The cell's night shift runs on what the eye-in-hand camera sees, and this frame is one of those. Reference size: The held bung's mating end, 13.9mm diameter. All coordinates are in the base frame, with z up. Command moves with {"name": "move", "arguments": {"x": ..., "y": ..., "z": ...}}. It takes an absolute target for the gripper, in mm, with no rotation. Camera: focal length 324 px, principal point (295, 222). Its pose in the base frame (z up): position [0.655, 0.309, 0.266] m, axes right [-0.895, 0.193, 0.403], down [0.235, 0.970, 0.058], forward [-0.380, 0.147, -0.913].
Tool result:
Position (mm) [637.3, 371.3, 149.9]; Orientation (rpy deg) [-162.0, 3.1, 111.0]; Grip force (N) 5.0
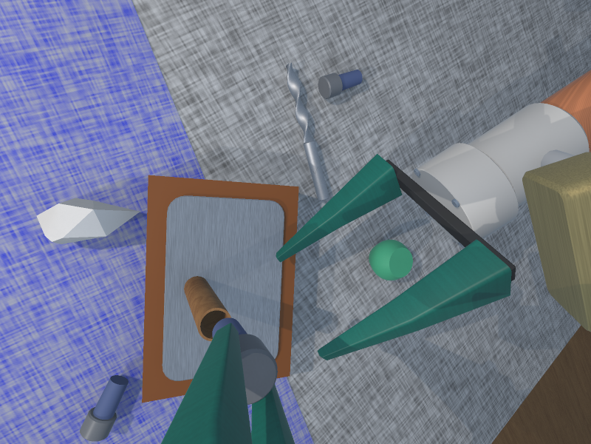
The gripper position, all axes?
[637.3, 371.3, 149.9]
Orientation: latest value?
[-162.0, 3.1, 111.0]
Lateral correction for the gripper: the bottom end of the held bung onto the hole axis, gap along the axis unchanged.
{"name": "move", "arguments": {"x": 639.9, "y": 373.6, "z": 149.9}}
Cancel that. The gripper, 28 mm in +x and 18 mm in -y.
{"name": "move", "arguments": {"x": 665.3, "y": 353.3, "z": 149.9}}
